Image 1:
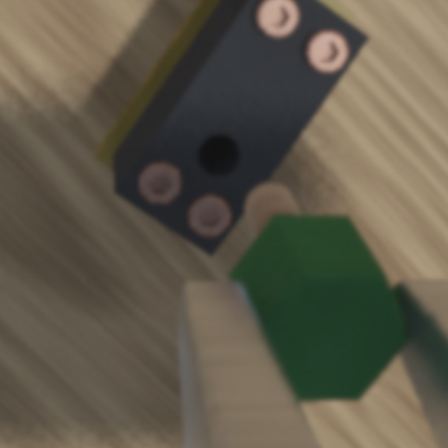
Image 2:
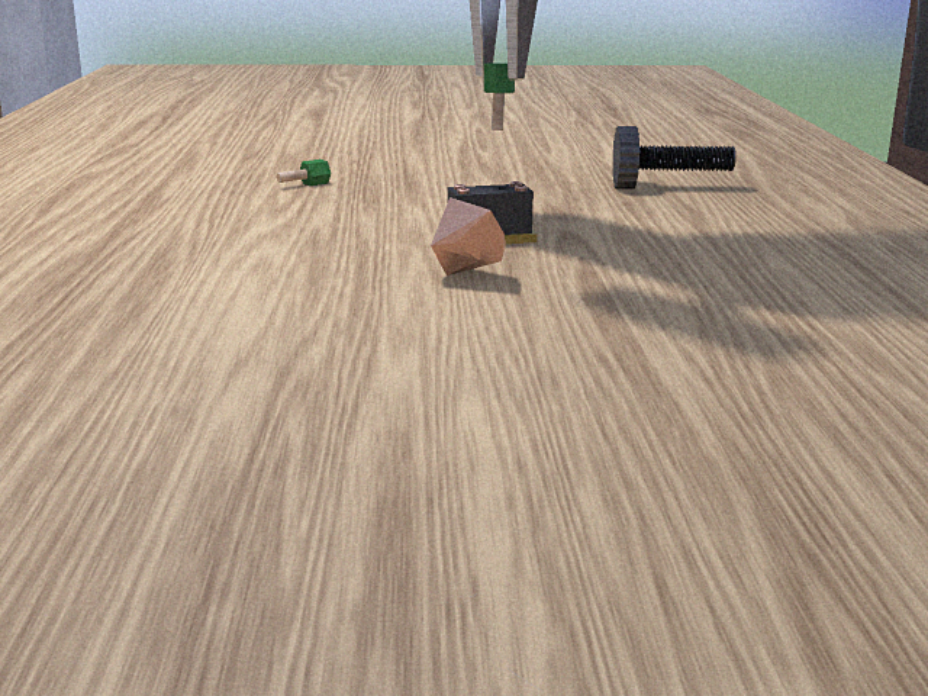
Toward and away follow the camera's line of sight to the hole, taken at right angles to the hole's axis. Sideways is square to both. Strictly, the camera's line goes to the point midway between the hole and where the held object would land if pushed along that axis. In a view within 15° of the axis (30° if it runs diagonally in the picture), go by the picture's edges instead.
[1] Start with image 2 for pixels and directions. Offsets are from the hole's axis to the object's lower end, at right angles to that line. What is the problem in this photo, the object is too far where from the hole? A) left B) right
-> A
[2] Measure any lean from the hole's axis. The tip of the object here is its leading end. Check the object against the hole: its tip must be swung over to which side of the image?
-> Right
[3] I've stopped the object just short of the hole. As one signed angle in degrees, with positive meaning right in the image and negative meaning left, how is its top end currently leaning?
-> 2°
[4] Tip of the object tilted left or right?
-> Left
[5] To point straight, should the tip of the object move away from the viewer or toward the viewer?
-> away
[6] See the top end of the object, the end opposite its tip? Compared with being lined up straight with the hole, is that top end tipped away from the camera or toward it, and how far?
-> Away from the camera, 6 degrees.
